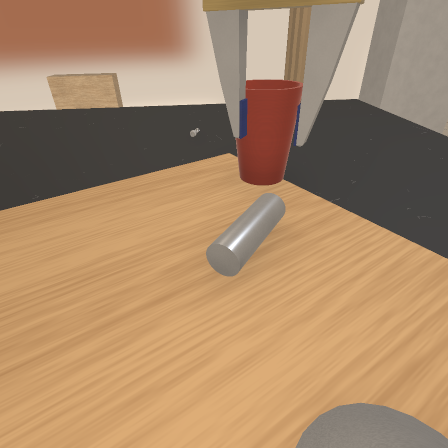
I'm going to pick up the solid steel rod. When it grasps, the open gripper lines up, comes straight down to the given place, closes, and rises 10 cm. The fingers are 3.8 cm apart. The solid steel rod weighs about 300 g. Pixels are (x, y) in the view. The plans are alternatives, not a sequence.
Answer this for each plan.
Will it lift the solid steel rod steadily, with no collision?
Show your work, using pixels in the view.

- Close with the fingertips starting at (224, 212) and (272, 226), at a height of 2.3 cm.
Way in: clear.
The fingers overlap it by 0.3 cm from their tips.
They meet a corner or a slope.
That's too steep for friction to hold.
Answer: No.

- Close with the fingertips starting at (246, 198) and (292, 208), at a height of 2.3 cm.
Way in: clear.
The fingers overlap it by 0.2 cm from their tips.
They meet a corner or a slope.
That's too steep for friction to hold.
Answer: No.

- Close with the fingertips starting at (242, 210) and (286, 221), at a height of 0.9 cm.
Way in: clear.
The fingers overlap it by 1.6 cm from their tips.
Width at the pads: 2.4 cm
Once gripped, the pads press on it head-on.
Weight: about 300 g
Center of mass: (250, 230), 2.8 cm horizontally from the middle of where it's gripped
The pads can hold that.
Answer: Yes.

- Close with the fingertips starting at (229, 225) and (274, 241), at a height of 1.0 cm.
Way in: clear.
The fingers overlap it by 1.5 cm from their tips.
Width at the pads: 2.5 cm
Once gripped, the pads press on it head-on.
Weight: about 300 g
Center of mass: (250, 230), 0.1 cm horizontally from the middle of where it's gripped
The pads can hold that.
Answer: Yes.

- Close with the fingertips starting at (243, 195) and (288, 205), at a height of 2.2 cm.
Way in: clear.
The fingers overlap it by 0.3 cm from their tips.
They meet a corner or a slope.
That's too steep for friction to hold.
Answer: No.

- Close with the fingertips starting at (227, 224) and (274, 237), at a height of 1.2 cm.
Way in: clear.
The fingers overlap it by 1.3 cm from their tips.
Width at the pads: 2.5 cm
Once gripped, the pads press on it head-on.
Weight: about 300 g
Center of mass: (250, 230), 0.0 cm horizontally from the middle of where it's gripped
The pads can hold that.
Answer: Yes.

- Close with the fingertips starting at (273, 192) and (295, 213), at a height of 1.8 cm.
Way in: clear.
The fingers overlap it by 0.5 cm from their tips.
They meet a corner or a slope.
That's too steep for friction to hold.
Answer: No.

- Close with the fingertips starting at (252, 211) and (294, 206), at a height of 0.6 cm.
Way in: a finger hits the solid steel rod at (254, 201).
Answer: No.
